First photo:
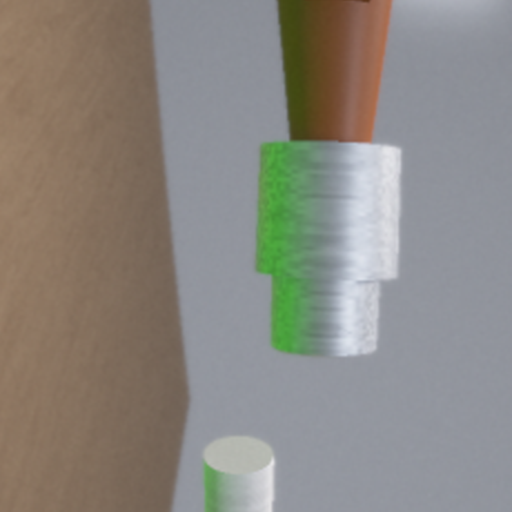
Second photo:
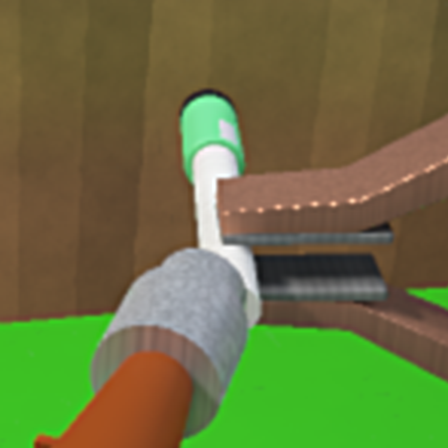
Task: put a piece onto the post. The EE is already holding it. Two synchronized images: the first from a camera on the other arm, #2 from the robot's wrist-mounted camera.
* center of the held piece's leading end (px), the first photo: [323, 348]
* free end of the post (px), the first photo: [238, 454]
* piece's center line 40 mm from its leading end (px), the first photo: [333, 35]
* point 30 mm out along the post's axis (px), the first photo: [240, 230]
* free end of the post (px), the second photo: [232, 309]
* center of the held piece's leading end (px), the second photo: [201, 289]
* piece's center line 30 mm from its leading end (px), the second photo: [145, 403]
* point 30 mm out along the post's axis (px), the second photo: [245, 420]
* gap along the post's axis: 0.0126 m
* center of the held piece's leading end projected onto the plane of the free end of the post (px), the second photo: [198, 249]
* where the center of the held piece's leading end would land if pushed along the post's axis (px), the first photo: [317, 432]
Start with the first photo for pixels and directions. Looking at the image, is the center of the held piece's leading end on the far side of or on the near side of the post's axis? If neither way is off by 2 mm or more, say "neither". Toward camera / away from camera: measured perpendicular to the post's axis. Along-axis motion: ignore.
far side
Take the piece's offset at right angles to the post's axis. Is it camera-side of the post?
No.
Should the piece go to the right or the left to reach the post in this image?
The left
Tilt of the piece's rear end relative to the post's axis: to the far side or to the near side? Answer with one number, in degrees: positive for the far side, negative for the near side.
15
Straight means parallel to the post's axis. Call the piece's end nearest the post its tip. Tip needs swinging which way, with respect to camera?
Away from the camera.
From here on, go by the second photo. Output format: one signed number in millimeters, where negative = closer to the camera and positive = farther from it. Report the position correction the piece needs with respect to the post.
11.3
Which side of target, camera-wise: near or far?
Near.
